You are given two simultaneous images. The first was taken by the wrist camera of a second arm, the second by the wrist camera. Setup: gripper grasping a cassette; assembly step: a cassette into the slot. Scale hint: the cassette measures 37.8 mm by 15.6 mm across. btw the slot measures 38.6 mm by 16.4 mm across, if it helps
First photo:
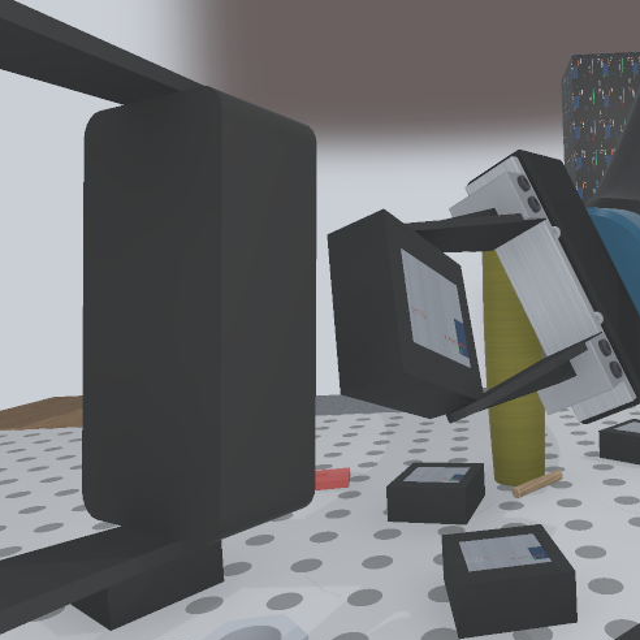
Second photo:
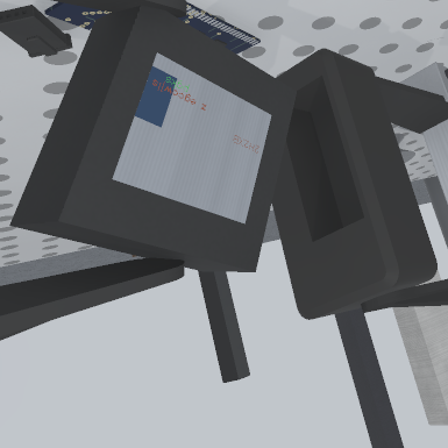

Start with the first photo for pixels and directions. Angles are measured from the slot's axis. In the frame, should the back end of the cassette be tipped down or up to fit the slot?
up
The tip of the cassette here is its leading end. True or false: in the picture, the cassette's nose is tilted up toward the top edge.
True
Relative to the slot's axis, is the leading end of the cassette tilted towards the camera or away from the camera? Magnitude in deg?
0.7° away
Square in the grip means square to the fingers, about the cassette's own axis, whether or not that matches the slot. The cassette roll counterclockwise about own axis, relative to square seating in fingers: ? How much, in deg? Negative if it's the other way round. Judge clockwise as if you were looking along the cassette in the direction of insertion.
7.7
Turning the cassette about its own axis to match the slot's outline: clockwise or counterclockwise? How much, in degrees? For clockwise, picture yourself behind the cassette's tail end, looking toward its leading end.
19.2° counterclockwise
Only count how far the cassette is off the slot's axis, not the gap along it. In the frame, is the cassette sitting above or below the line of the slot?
Above
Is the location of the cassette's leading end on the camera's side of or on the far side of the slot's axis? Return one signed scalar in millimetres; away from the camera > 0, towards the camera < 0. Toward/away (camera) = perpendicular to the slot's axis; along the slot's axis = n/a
-0.6
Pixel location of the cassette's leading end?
[362, 298]
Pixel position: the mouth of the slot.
[272, 340]
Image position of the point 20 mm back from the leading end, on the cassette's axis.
[413, 324]
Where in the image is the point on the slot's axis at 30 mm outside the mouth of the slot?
[375, 335]
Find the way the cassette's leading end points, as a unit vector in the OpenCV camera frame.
[-0.45, -0.28, -0.85]
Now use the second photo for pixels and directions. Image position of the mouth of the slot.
[317, 156]
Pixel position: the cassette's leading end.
[251, 179]
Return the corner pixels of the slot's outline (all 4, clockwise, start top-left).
[276, 103], [322, 75], [364, 217], [312, 242]
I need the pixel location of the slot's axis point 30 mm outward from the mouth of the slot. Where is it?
[221, 142]
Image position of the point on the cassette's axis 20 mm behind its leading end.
[165, 143]
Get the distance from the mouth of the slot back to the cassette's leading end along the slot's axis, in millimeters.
24.7
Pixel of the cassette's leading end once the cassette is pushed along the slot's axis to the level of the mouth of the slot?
[327, 185]
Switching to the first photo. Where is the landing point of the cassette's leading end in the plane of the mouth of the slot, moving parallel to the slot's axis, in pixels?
[274, 294]
